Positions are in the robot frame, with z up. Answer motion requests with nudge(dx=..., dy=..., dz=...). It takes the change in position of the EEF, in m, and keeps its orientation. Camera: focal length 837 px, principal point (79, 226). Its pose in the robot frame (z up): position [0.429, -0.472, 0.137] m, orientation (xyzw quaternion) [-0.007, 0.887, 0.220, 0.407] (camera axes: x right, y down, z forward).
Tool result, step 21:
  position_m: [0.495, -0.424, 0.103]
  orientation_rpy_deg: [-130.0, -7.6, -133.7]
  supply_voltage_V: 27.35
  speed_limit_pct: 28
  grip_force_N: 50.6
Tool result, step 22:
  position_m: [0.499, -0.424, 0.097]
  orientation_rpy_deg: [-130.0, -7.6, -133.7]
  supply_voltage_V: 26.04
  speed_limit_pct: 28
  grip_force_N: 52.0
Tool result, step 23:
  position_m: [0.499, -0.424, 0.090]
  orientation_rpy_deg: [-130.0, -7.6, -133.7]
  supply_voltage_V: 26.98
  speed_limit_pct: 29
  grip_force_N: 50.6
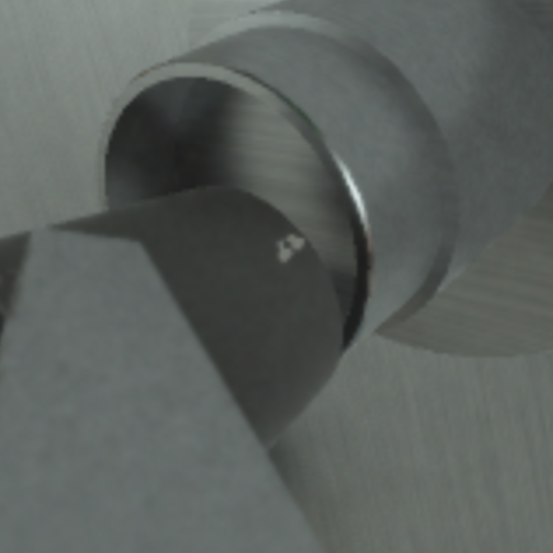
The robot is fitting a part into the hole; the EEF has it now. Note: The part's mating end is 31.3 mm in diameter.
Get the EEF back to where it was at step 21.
nudge(dx=-0.004, dy=0.000, dz=0.013)
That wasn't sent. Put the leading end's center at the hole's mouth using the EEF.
nudge(dx=0.007, dy=-0.007, dz=-0.005)
